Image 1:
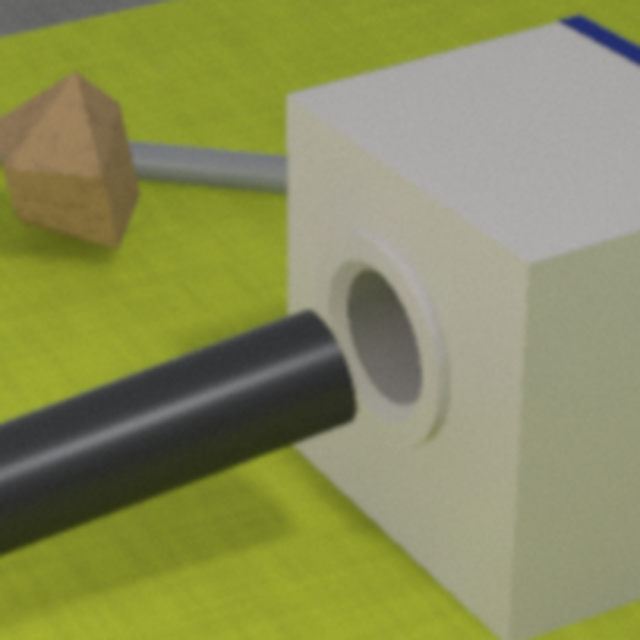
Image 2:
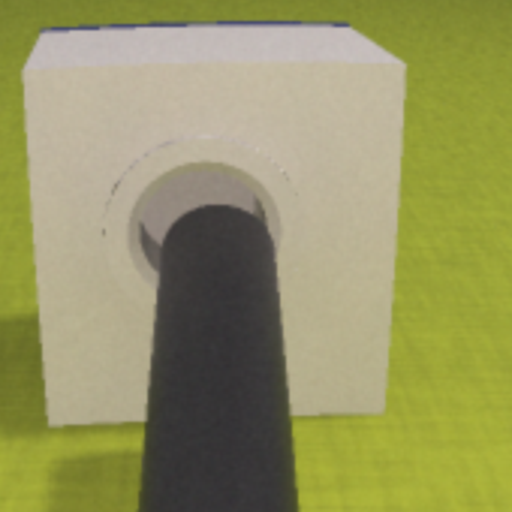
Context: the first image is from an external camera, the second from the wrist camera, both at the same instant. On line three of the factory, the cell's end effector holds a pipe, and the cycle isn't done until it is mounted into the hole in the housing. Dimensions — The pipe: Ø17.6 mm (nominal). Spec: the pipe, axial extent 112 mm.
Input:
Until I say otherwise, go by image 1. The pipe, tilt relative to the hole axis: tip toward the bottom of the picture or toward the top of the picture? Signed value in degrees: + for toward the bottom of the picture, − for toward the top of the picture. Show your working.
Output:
Tip at (327, 366)
30 mm back along its center line: (137, 437)
If it were straight, that would be at (142, 422)
The difference has a component of 12.9 px toward the bottom of the picture
At about 7.14 px/mm, that's 12.9 / 7.14 = 1.8 mm
Its rear end leans asin(1.8 / 30) = 3° that way, so its tip points toward the top of the picture
Answer: -3
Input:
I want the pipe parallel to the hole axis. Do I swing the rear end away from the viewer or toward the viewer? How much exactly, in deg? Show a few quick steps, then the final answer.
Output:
If it were straight, the pipe would be seen about 63° from end-on
It's seen about 72° from end-on
Its rear end leans 72 - 63 = 9° away from the viewer, so its tip points toward the viewer
Answer: 9 deg toward
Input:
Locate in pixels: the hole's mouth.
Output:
(373, 341)
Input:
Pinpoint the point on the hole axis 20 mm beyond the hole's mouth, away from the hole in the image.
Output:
(253, 377)
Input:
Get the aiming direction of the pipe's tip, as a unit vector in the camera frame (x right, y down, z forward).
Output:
[0.93, -0.33, 0.16]
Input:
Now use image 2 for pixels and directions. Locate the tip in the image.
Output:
(218, 256)
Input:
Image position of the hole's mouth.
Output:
(204, 235)
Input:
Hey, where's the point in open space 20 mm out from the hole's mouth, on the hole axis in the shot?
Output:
(214, 275)
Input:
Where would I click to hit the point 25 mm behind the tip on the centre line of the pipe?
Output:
(218, 335)
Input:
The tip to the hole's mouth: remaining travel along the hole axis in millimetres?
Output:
8.7 mm
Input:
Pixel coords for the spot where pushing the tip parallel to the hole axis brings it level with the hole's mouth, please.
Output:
(213, 239)
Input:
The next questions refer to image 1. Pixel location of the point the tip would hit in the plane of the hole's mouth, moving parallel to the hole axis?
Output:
(379, 350)
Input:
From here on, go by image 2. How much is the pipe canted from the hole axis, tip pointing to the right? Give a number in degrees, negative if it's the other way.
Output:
6
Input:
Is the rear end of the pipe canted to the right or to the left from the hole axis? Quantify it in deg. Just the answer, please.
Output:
6 deg left
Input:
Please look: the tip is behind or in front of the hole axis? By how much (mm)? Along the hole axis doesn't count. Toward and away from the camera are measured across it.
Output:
1.1 mm behind
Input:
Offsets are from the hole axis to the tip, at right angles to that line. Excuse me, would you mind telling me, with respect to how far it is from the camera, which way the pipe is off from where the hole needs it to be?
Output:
Too far from the camera
